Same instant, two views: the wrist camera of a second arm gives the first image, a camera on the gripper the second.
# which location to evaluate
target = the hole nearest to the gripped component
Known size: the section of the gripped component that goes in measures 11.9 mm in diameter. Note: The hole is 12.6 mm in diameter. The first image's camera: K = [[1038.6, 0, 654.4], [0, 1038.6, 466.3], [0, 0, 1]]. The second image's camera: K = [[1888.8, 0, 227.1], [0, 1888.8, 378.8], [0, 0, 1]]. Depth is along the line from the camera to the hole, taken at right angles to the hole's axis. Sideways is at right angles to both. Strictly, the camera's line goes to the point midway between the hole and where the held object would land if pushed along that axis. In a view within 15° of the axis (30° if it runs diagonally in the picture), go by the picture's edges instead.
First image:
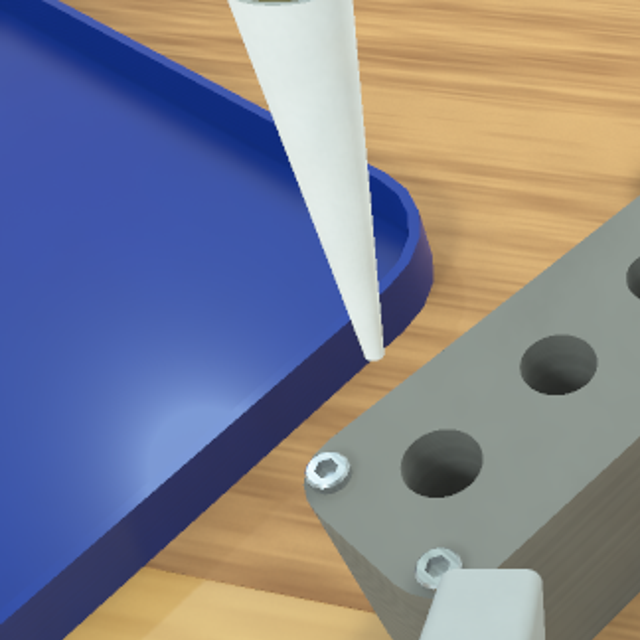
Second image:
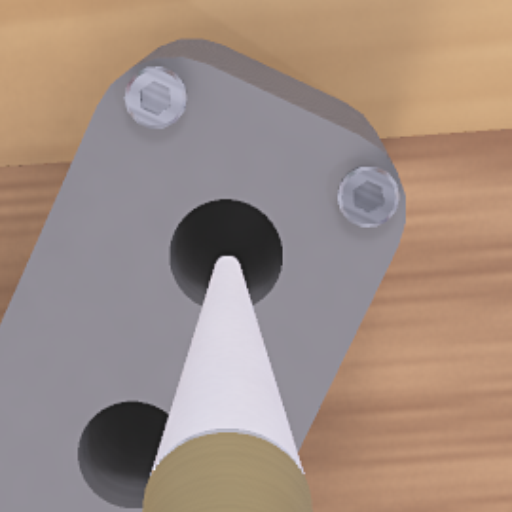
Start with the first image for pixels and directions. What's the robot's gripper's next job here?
Swing the gripped component's back end 7° to the left and 11° nearer to the camera, pivoting on its tip. Shift the gripped component 3.1 mm to the right and 2.0 mm further from the camera. Then guide it straight in.
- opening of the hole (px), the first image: (441, 462)
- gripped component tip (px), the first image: (374, 355)
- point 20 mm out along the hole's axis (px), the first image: (410, 381)
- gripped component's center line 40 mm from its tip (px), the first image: (300, 37)
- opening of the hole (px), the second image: (226, 255)
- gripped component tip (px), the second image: (227, 267)
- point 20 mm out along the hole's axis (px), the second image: (220, 286)
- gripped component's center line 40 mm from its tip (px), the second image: (227, 466)
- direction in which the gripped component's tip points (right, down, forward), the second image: [0.00, -0.43, 0.90]
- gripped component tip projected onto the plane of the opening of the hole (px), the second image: (235, 224)
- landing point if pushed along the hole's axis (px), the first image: (426, 480)
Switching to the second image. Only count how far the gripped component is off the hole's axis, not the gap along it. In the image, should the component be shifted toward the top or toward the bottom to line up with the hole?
Toward the bottom
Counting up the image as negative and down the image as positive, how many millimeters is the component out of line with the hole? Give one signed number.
-3.5 mm
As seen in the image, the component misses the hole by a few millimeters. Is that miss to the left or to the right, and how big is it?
To the right, 1.0 mm
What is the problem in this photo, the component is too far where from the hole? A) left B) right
B
